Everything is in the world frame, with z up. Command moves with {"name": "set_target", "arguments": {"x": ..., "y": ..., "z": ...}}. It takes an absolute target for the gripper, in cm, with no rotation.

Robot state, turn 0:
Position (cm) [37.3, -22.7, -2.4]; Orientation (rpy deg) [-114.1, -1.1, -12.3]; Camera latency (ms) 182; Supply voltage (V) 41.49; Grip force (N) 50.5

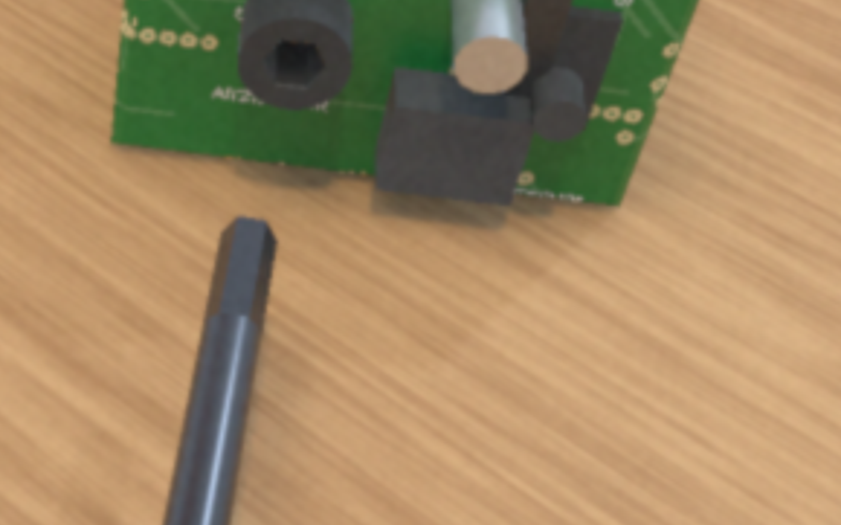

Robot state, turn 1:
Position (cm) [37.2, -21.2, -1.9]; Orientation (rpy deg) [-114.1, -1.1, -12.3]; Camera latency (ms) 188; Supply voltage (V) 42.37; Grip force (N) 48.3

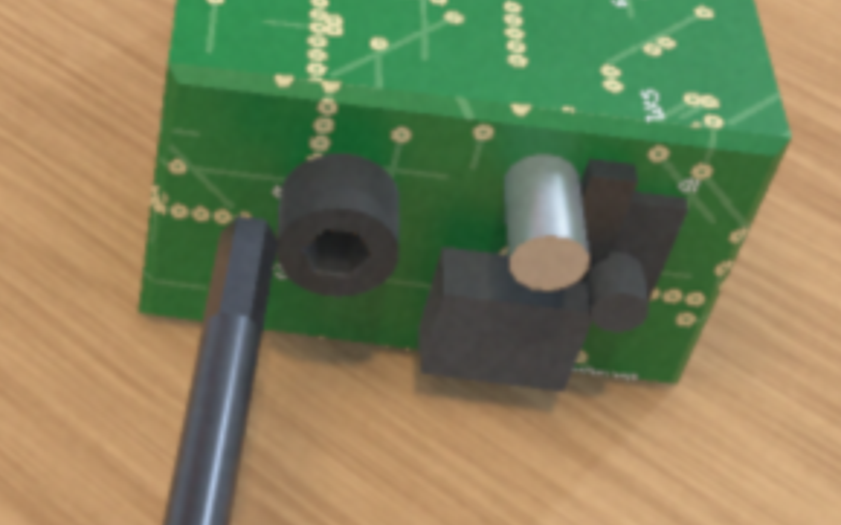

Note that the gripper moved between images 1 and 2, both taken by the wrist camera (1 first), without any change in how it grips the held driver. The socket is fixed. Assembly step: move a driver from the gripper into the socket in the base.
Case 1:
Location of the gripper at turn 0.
[37.3, -22.7, -2.4]
